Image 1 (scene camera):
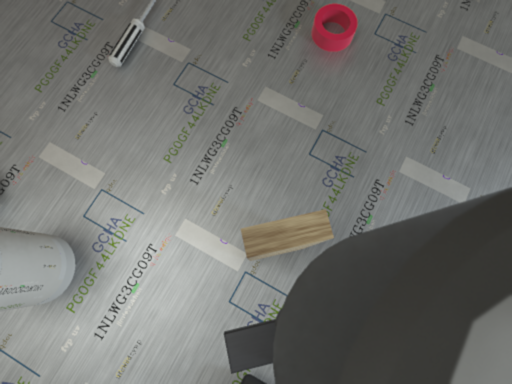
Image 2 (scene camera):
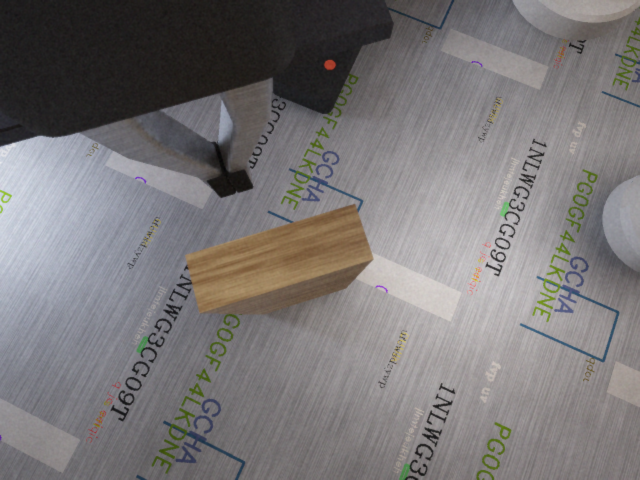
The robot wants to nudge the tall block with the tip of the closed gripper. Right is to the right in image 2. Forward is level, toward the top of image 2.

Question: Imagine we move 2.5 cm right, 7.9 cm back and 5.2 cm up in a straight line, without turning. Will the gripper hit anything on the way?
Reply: Yes.
